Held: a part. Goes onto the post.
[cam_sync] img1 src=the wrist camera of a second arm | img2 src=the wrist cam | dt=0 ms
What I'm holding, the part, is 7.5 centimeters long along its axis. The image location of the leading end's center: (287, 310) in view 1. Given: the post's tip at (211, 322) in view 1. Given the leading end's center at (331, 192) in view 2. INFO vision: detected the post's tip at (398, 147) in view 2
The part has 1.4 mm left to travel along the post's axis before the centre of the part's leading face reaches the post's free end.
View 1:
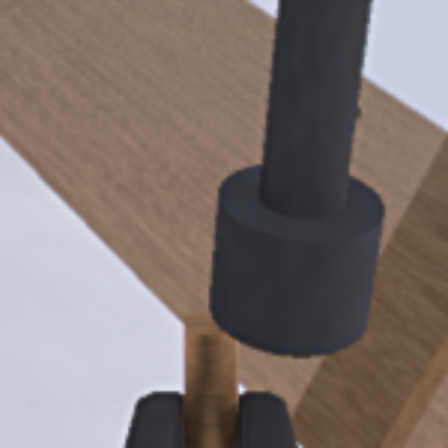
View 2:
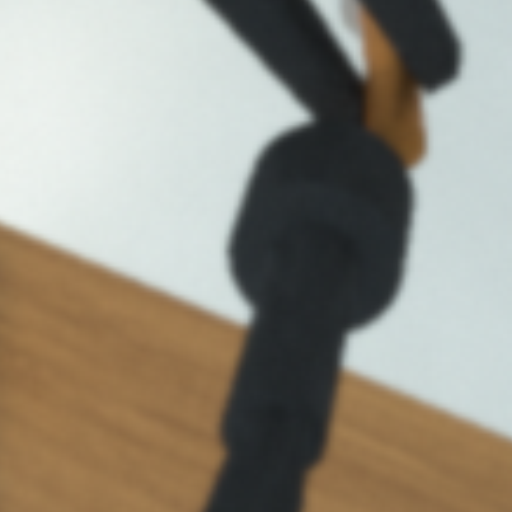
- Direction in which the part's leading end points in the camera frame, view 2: [0.19, -0.42, 0.89]
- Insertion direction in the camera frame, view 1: [0.00, 0.97, 0.26]
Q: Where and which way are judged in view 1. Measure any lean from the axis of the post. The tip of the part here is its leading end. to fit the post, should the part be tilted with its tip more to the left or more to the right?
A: right
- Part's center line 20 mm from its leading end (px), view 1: (307, 151)
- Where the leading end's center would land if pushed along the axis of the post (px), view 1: (287, 322)
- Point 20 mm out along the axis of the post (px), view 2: (409, 254)
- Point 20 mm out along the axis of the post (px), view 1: (211, 154)
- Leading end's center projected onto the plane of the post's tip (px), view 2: (331, 185)
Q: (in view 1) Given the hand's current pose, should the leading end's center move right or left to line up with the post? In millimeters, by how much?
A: 8.7 mm left
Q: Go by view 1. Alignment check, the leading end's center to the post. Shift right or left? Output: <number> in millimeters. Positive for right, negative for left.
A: -8.7
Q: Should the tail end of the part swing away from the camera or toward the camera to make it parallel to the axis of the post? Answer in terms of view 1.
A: Away
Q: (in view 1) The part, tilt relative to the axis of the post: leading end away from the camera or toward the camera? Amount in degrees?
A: 7 degrees away
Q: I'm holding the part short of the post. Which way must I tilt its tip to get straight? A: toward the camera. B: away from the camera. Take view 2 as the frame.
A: A
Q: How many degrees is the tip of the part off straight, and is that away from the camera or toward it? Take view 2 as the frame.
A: 4°, away from the camera
